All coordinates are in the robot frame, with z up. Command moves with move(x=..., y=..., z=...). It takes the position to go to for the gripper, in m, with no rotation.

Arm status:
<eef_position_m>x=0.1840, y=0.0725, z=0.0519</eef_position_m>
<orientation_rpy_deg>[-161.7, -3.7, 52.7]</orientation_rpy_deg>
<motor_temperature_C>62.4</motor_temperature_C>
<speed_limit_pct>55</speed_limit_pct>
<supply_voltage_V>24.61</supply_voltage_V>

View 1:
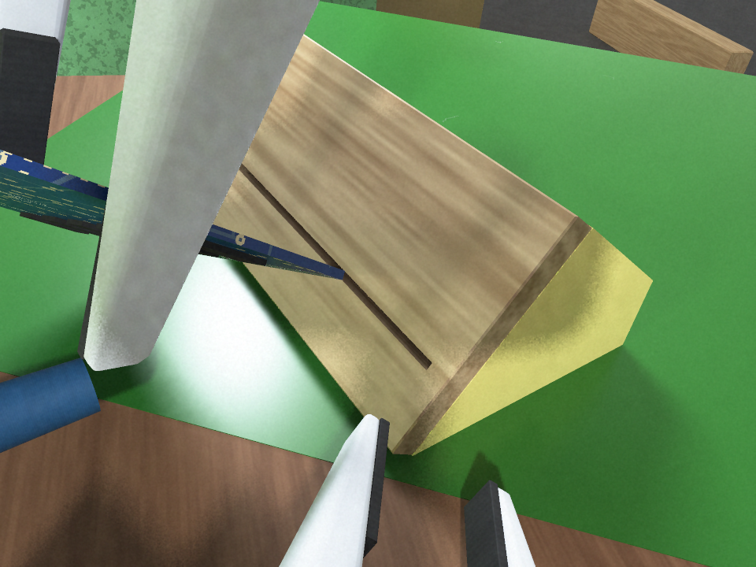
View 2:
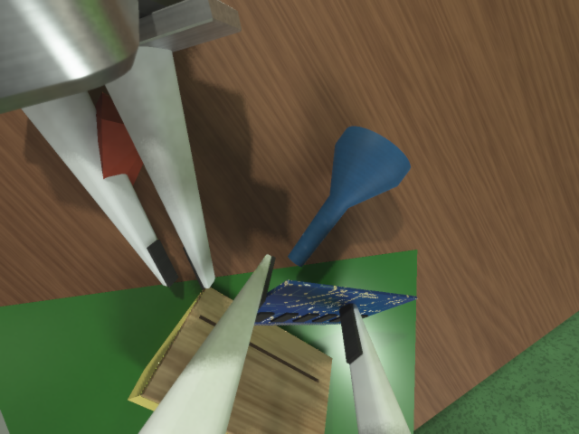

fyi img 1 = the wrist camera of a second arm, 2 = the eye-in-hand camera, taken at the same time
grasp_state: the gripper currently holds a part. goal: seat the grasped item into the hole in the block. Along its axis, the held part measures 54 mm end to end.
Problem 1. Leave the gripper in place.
move(x=0.1840, y=0.0725, z=0.0519)
